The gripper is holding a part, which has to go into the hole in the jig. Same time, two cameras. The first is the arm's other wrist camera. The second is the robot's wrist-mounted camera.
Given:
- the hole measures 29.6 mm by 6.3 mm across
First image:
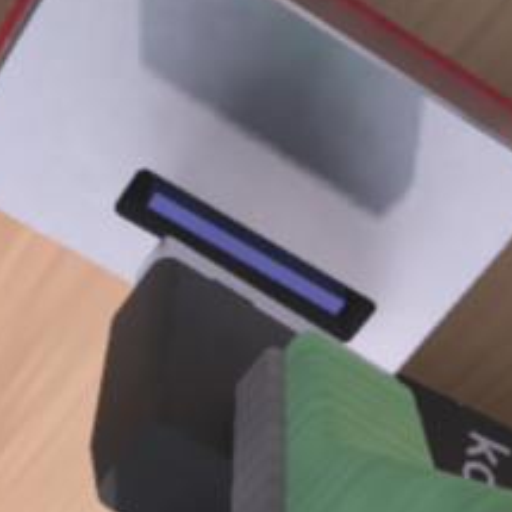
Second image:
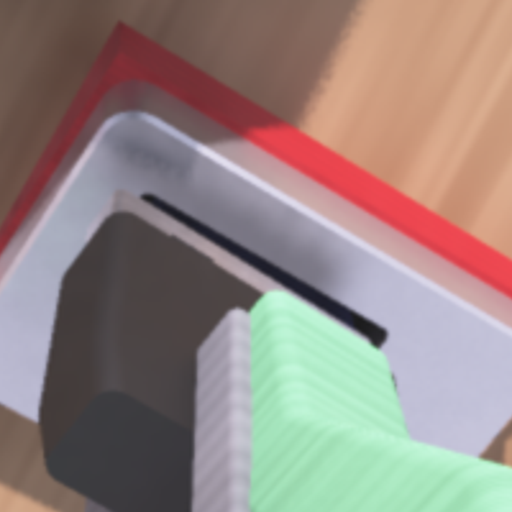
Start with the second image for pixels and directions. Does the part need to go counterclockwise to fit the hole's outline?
Yes
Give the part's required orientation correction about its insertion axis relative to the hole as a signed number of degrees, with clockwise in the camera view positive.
-2°
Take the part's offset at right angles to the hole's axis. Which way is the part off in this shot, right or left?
It's off to the left.
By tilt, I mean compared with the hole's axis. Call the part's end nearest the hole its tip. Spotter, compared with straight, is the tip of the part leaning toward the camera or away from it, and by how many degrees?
Toward the camera, 3°
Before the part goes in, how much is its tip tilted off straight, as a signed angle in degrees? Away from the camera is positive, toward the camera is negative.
-3°
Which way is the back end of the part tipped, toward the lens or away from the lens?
Away from the lens
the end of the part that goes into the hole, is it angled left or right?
right
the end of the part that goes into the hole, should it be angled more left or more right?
left
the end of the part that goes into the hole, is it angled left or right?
right
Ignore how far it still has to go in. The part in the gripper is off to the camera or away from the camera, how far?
To the camera, 3.9 mm.
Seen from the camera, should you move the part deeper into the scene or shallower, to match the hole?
Deeper
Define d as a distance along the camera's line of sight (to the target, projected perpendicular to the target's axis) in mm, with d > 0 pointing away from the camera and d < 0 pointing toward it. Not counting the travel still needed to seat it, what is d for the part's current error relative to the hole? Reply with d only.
-3.9
